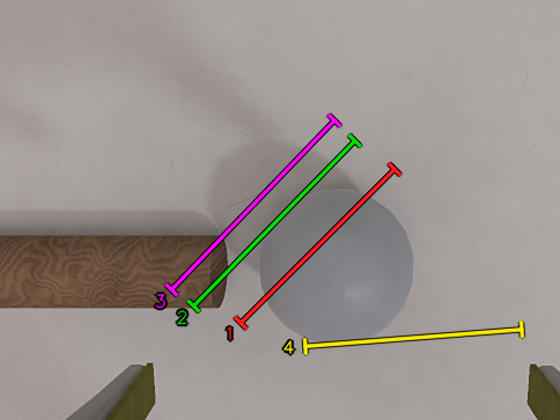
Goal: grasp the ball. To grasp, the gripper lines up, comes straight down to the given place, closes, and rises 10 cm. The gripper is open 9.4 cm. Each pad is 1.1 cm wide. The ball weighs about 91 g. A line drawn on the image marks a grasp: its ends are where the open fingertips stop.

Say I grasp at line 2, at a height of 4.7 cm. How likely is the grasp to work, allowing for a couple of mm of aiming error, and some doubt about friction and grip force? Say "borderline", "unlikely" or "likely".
unlikely
